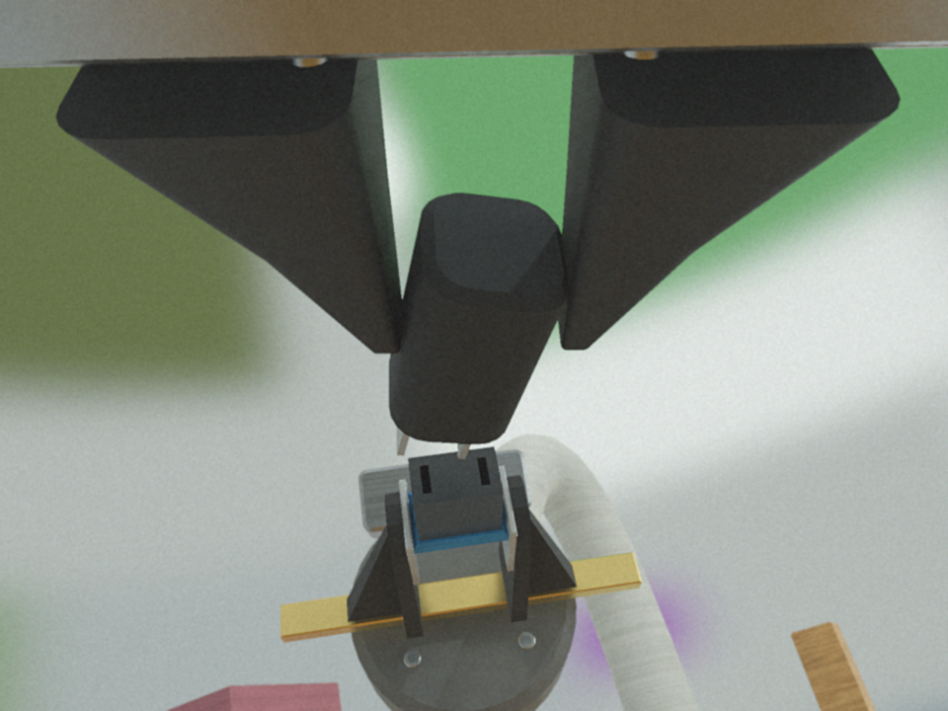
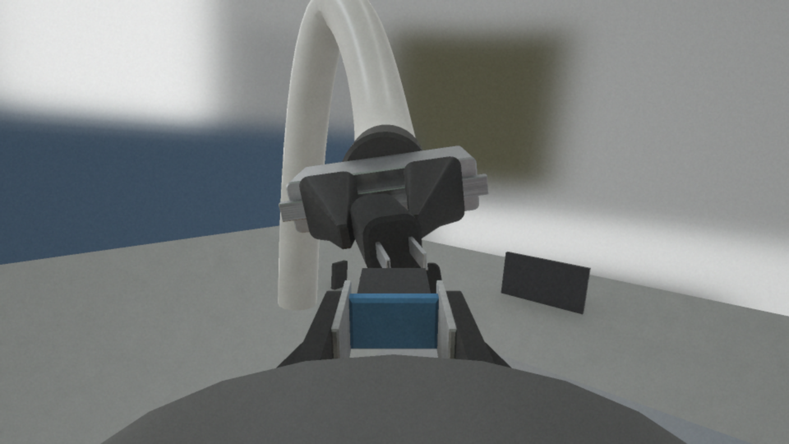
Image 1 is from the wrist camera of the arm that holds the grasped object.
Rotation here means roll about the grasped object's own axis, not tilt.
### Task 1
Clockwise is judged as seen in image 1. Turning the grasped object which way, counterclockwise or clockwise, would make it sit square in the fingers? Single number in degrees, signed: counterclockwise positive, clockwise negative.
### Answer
-3
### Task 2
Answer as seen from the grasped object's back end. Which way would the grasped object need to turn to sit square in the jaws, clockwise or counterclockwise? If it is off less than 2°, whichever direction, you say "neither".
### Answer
Clockwise
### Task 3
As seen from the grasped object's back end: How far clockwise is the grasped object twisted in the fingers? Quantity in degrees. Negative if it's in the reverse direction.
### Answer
-3
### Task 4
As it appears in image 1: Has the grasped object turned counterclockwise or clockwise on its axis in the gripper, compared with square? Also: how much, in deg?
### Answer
3° counterclockwise
